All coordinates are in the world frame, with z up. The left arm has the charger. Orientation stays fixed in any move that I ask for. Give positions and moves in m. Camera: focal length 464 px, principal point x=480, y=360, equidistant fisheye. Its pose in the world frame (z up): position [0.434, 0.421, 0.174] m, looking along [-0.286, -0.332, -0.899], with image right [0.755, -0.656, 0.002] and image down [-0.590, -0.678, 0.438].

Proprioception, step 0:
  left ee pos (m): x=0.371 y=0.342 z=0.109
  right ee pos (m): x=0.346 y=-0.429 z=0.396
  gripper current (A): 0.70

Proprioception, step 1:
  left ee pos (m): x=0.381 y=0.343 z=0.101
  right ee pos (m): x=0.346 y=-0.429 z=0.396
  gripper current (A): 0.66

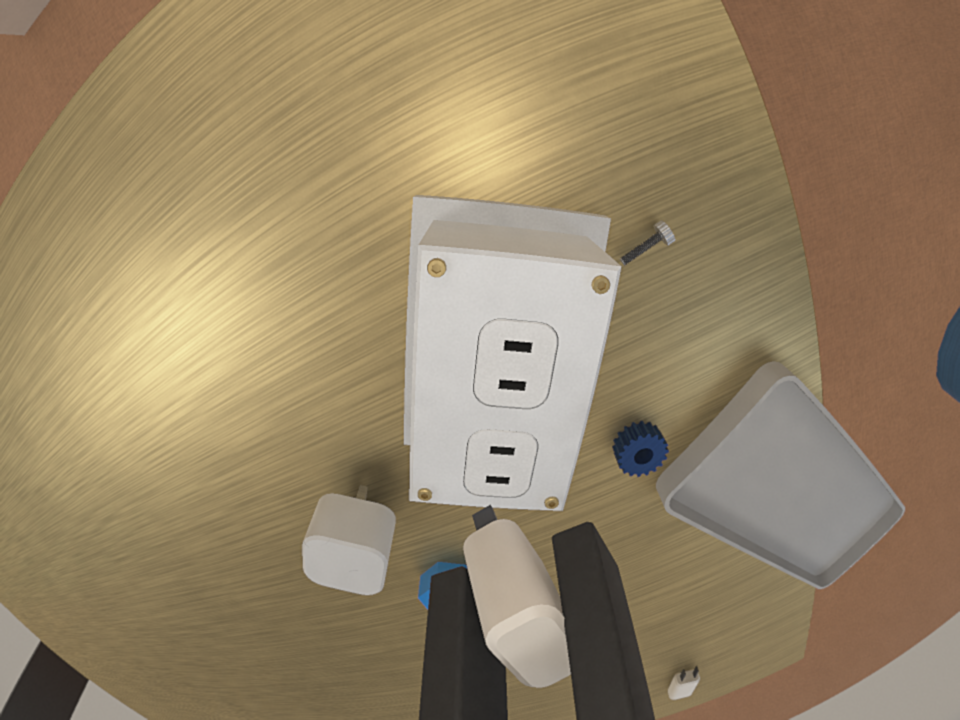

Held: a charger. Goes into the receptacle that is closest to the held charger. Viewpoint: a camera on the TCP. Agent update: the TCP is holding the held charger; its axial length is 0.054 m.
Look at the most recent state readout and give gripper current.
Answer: 0.66 A
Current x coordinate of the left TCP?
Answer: 0.381 m
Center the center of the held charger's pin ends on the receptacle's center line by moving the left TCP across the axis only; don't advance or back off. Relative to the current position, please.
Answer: x=0.005 y=0.001 z=0.000
